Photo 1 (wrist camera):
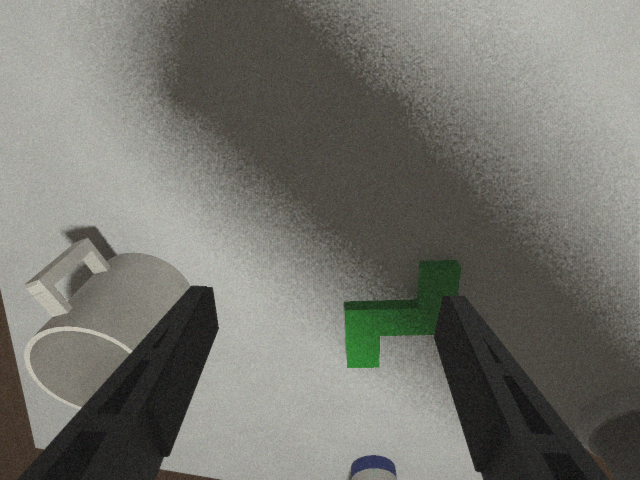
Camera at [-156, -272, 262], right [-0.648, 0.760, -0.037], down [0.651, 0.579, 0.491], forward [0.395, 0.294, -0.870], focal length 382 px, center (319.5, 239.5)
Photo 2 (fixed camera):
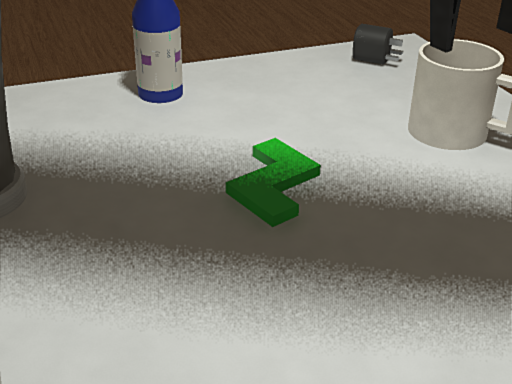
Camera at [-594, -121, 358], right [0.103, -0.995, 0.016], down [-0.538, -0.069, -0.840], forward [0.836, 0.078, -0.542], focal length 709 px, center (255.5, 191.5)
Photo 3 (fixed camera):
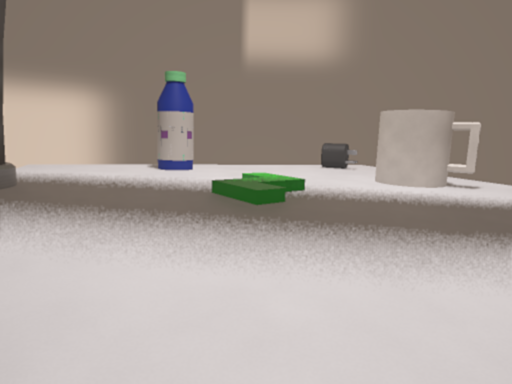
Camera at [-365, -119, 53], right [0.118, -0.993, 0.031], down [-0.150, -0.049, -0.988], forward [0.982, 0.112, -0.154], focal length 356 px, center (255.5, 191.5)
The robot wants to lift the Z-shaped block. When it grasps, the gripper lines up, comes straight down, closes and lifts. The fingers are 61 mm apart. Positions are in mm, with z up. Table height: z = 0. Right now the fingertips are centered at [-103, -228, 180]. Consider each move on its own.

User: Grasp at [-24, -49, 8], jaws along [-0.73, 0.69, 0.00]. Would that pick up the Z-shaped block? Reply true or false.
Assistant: false

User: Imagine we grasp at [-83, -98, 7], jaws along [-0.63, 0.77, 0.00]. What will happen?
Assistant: It's held firmly, and lifts cleanly.

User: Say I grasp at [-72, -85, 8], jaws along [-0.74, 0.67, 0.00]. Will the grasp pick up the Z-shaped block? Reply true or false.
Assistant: true

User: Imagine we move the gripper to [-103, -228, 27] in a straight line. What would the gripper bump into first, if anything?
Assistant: Nothing

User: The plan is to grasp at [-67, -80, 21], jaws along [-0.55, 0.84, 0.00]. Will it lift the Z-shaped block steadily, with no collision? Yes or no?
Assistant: No

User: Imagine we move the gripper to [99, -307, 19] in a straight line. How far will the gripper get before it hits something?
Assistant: About 195 mm

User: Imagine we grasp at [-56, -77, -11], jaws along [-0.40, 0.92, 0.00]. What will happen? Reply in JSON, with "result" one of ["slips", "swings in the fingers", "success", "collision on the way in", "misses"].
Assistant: {"result": "collision on the way in"}

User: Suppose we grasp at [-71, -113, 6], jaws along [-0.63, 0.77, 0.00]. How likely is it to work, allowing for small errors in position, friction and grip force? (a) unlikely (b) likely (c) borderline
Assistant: a

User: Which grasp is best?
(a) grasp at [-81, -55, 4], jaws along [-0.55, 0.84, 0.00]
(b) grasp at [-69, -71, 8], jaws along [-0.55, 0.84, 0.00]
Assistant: (b)
